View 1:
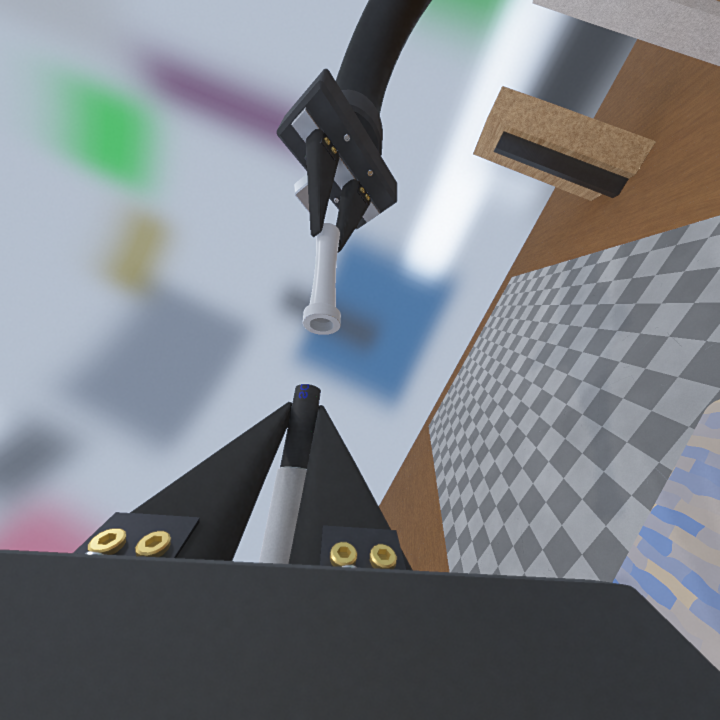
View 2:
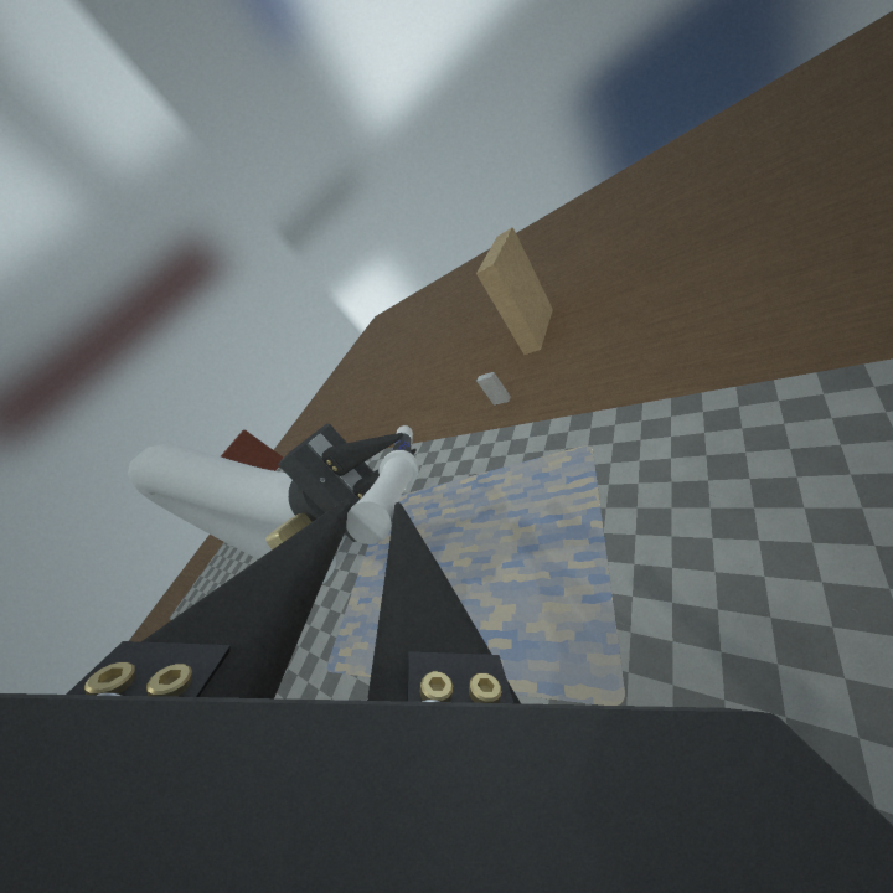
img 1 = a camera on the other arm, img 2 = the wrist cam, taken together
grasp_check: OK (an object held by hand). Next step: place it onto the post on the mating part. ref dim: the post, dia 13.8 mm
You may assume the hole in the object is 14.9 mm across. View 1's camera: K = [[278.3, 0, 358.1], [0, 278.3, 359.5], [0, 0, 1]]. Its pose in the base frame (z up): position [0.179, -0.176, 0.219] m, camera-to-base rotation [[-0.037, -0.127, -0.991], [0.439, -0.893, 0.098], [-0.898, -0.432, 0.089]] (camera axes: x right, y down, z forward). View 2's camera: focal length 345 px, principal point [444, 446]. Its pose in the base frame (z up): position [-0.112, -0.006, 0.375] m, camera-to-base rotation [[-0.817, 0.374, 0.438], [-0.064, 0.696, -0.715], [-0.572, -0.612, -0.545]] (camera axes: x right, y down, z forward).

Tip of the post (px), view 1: [308, 389]
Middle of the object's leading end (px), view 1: [321, 324]
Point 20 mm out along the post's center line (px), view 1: [313, 358]
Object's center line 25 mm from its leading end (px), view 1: [323, 293]
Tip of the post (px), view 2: [401, 450]
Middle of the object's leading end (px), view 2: [400, 468]
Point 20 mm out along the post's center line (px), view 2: [401, 456]
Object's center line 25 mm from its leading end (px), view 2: [393, 479]
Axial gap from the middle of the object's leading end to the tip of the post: 44.7 mm
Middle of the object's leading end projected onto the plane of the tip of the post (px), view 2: [402, 453]
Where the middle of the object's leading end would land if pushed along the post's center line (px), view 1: [311, 389]
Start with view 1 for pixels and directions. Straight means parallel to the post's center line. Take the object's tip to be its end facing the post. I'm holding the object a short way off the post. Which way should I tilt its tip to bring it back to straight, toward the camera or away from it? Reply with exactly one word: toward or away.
toward
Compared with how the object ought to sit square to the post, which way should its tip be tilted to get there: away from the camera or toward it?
Toward it
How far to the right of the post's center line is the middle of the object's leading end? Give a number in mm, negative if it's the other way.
1.6
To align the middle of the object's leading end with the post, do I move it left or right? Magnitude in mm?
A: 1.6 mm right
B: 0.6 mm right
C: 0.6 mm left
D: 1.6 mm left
D
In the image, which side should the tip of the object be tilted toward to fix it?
Left
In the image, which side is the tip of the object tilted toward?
Right
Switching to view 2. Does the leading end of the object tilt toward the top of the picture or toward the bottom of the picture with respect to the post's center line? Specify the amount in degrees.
0°
